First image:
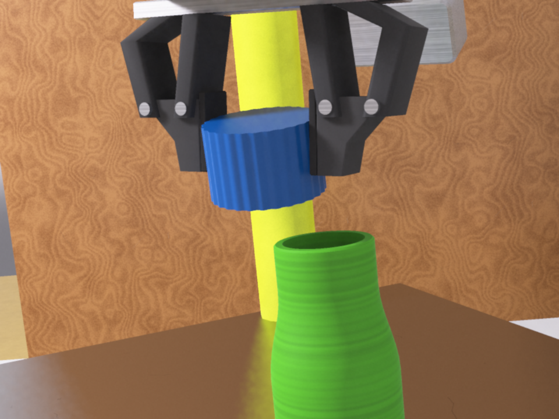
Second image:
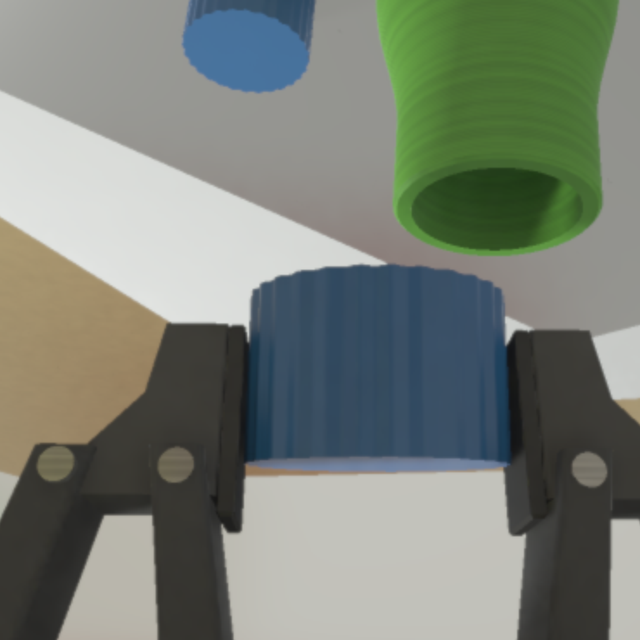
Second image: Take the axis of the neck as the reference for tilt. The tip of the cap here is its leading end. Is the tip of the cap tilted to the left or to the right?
The tip is tilted to the left.
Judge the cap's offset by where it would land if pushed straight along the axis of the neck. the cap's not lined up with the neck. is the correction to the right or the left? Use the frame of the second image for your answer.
to the right
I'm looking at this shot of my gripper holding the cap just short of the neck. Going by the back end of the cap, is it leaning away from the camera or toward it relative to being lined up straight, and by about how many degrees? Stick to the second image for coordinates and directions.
Away from the camera, 9°
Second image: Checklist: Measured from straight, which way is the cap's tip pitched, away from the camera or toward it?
The tip is pitched 9° toward the camera.
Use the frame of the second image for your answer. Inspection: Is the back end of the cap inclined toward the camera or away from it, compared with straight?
The back end is inclined 9° away from the camera.
